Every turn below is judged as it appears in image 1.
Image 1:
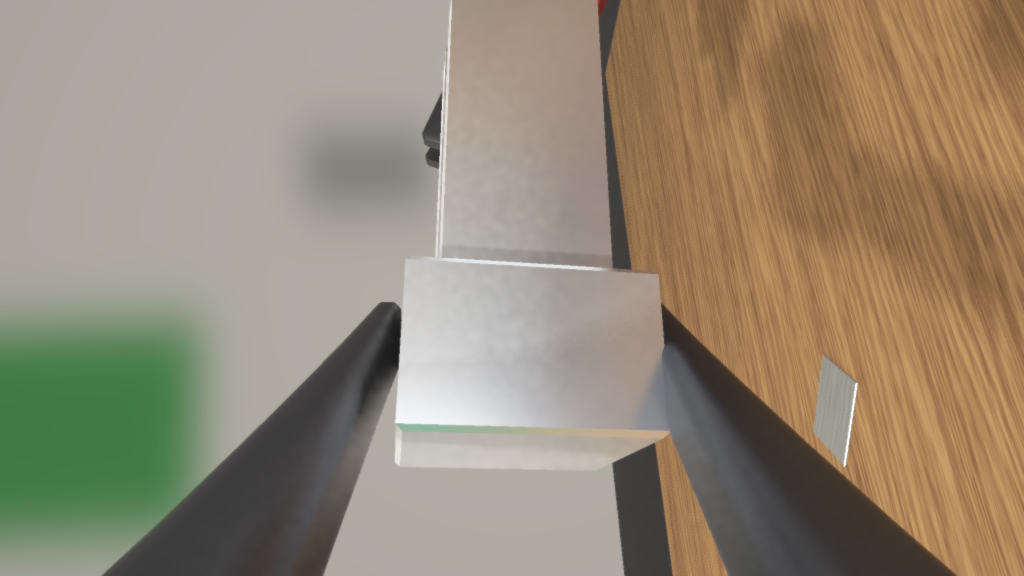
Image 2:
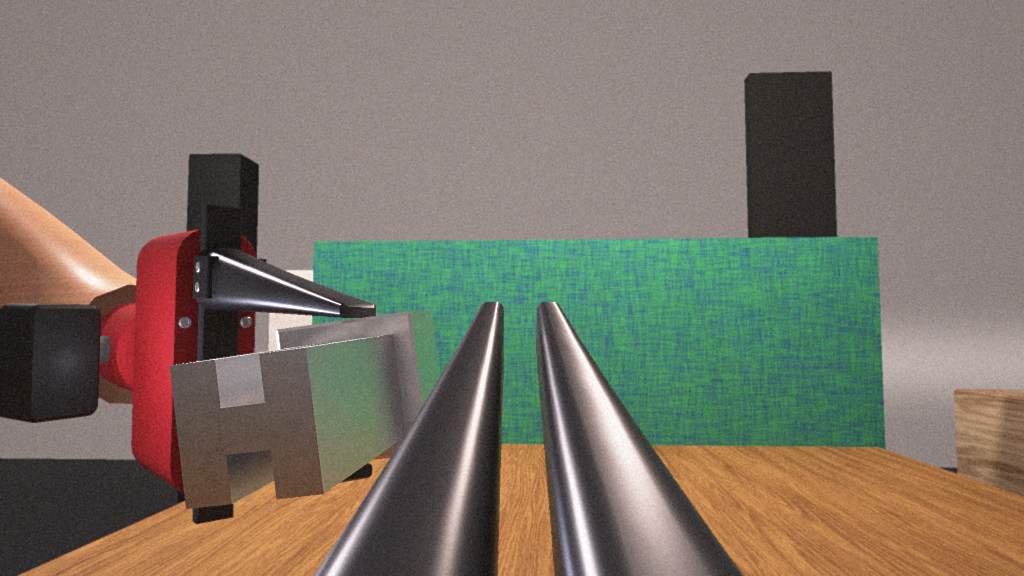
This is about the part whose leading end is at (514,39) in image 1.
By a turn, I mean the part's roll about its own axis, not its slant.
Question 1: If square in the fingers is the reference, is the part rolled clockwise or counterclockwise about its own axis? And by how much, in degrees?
9 degrees clockwise
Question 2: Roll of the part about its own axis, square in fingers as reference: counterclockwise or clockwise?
clockwise
